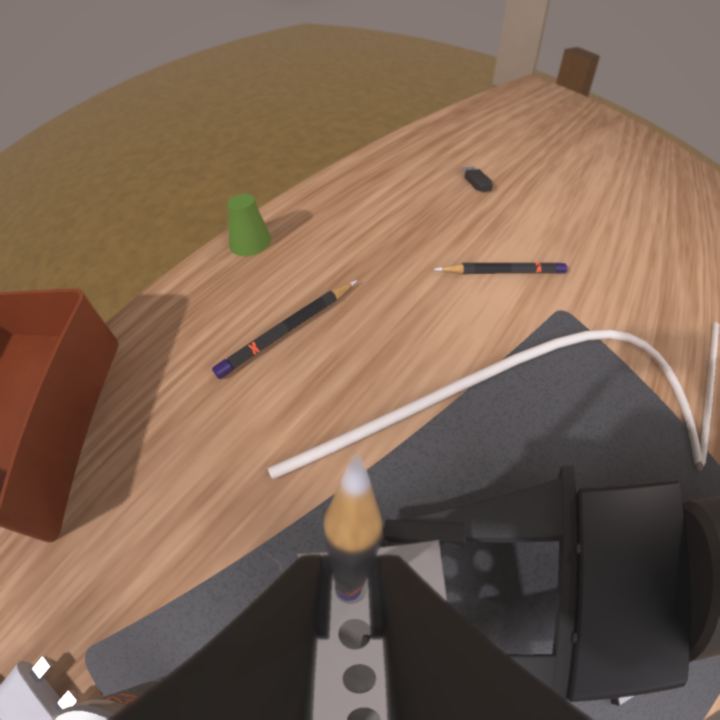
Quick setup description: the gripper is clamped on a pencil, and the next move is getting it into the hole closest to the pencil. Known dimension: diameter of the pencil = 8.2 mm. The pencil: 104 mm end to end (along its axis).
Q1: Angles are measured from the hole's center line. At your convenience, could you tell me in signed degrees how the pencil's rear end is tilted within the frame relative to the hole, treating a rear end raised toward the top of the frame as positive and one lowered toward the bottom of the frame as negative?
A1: +6°

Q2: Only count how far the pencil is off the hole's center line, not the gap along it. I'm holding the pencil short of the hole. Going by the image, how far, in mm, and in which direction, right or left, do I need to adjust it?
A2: 0.7 mm, right

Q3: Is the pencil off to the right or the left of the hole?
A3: It's off to the left.

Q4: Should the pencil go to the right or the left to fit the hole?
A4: It should go to the right.
